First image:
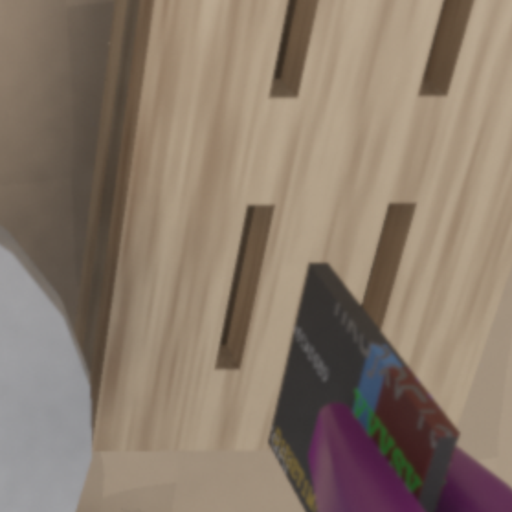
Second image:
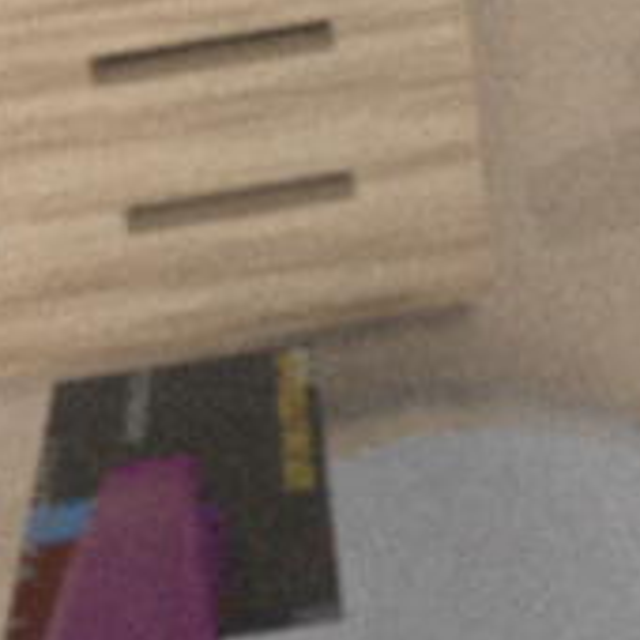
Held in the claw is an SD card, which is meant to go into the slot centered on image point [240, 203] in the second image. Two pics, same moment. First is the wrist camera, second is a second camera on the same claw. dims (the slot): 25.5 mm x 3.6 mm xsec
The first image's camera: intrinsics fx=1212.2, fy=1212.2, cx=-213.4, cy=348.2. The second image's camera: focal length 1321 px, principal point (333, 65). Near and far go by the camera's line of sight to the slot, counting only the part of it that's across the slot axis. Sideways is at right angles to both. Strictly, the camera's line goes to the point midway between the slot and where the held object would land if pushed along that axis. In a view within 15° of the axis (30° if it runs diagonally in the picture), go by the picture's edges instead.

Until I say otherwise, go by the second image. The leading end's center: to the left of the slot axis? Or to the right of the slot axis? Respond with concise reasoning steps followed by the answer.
Leading end at (185, 369), slot at (240, 203)
Gap along the axis ≈ 25.4 mm
Pushed straight in, it lands at (187, 233)
Its miss has a component of 52.9 px to the left
Scale that way ≈ 9.17 px/mm
Offset = 52.9 / 9.17 = 5.8 mm
Final answer: Left
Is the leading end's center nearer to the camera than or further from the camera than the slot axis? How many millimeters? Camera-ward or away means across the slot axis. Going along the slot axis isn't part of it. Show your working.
The second image: leading end at (185, 369), slot at (240, 203)
The first image: leading end at (295, 355), slot at (243, 290)
Let g be the gap along the axis, d the offset away from the second image's camera, and s the offset to the right in the second image
s ≈ -5.8 mm
In the second image it looks 14.9 mm out along the axis: 0.47 g + 0.88 d + 0.04 s = 14.9
In the first image it looks 9.2 mm out along the axis: 0.57 g - 0.55 d + 0.6 s = 9.2
Solving: g = 25.6 mm, d = 3.5 mm
Final answer: Further, 3.5 mm
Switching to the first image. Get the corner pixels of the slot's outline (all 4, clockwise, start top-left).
(247, 204), (275, 204), (240, 370), (214, 370)
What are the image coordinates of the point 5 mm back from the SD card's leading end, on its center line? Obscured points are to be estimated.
(311, 379)
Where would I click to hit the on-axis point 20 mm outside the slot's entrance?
(292, 374)
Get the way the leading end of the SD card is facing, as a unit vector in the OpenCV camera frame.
[0.02, -0.53, 0.85]
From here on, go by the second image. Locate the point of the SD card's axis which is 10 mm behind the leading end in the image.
(182, 438)
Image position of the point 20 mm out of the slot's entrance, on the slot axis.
(246, 302)
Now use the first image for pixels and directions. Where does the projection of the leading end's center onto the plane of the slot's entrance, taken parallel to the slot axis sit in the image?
(232, 249)
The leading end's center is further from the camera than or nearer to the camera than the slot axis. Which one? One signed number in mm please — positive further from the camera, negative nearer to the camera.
-6.6
